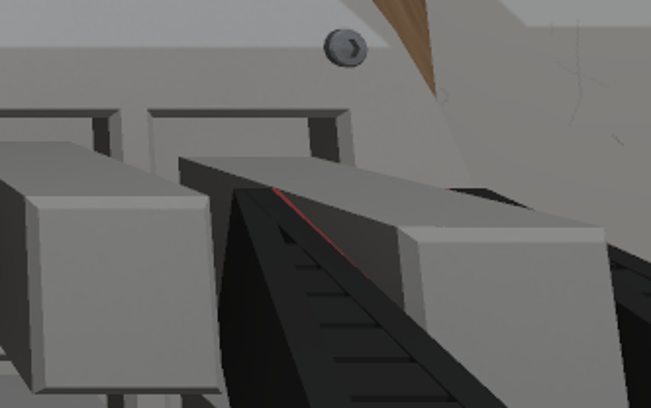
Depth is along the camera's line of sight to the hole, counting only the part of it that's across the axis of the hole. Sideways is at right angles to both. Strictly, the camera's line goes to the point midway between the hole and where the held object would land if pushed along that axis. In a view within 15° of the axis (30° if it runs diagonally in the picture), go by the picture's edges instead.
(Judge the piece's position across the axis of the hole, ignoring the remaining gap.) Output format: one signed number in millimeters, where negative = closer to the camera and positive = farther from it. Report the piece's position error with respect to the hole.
-1.6
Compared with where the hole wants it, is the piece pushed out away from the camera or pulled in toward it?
Pulled in
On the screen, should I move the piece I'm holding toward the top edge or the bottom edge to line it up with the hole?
top
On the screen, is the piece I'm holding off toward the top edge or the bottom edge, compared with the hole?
bottom
